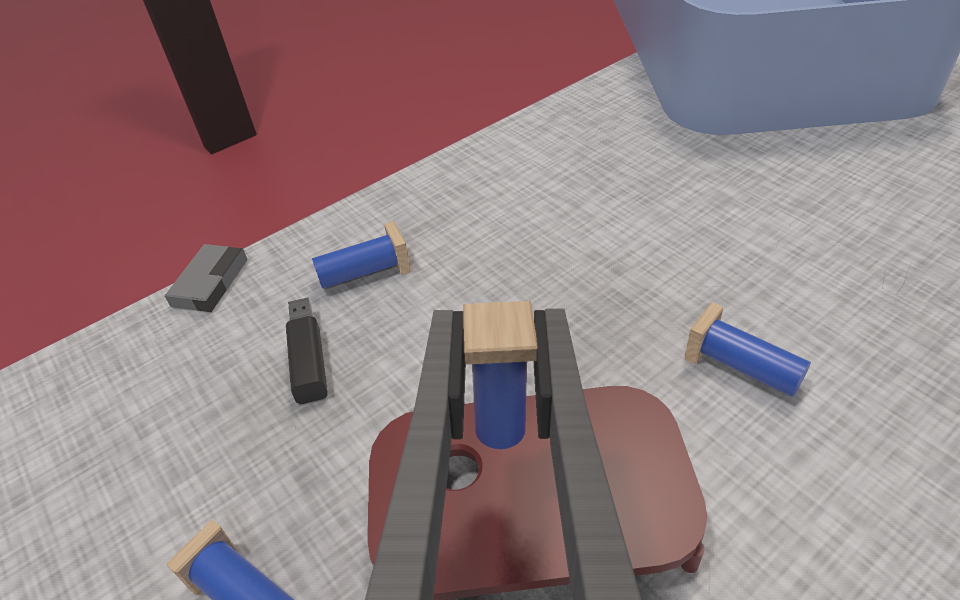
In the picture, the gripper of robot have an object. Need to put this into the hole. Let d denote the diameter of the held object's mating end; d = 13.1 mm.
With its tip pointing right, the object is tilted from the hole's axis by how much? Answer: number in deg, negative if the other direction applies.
-3

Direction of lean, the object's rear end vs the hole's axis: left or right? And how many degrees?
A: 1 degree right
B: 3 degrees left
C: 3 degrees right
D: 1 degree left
C

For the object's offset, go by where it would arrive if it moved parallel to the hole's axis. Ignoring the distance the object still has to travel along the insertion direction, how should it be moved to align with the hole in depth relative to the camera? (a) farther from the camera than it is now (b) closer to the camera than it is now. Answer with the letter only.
a

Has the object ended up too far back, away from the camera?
No

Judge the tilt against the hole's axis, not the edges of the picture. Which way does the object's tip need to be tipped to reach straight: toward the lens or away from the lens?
Away from the lens, by 4°.
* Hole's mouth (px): (455, 466)
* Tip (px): (500, 428)
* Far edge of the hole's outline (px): (453, 447)
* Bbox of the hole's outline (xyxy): [433, 447, 478, 487]
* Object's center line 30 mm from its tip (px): (499, 346)
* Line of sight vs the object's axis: 39 degrees
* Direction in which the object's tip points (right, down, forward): [0.03, 0.76, 0.65]
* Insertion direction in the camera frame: [0.07, 0.70, 0.71]
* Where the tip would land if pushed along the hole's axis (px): (505, 484)
